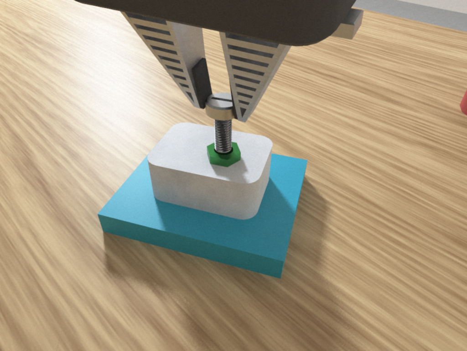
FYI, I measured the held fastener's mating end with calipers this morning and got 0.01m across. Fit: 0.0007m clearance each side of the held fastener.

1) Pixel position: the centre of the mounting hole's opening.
(223, 149)
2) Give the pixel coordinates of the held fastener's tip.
(223, 148)
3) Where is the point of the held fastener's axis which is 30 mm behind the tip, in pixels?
(223, 102)
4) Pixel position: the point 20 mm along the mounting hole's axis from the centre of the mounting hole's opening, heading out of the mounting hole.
(223, 119)
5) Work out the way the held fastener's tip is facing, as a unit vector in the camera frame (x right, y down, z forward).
[-0.02, 0.77, 0.63]
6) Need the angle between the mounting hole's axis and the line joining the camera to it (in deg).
55 degrees
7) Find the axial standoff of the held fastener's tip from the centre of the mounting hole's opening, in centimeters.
0.0 cm
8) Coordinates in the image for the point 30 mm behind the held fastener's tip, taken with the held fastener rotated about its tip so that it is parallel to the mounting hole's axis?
(223, 102)
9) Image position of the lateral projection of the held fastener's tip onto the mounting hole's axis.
(223, 149)
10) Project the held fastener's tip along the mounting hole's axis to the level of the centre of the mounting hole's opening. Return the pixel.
(223, 148)
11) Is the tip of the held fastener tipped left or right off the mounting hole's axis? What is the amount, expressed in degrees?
0 degrees
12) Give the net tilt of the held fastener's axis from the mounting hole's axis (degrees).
0 degrees
